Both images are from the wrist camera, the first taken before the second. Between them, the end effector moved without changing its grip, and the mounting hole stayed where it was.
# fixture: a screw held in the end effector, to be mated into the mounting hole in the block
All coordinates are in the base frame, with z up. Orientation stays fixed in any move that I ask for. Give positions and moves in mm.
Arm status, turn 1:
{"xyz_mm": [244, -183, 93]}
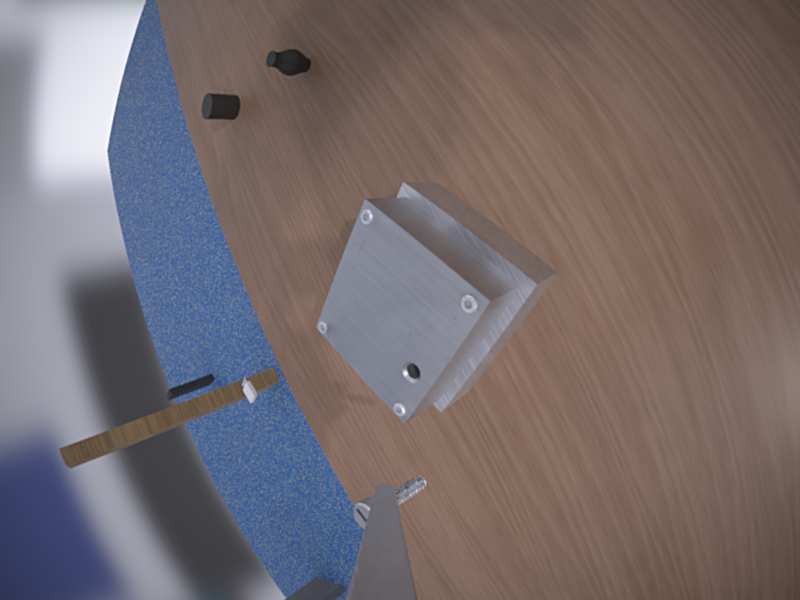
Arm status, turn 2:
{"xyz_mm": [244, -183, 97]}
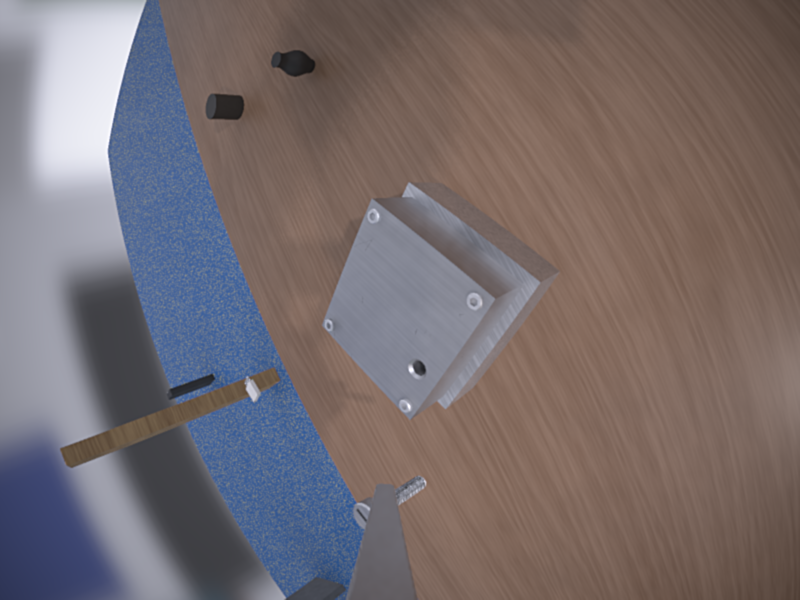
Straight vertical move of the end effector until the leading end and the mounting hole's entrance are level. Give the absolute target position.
[244, -183, 74]

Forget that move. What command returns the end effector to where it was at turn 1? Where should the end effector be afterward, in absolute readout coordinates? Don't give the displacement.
[244, -183, 93]

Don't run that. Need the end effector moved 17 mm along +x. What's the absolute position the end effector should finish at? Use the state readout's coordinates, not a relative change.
[261, -183, 97]
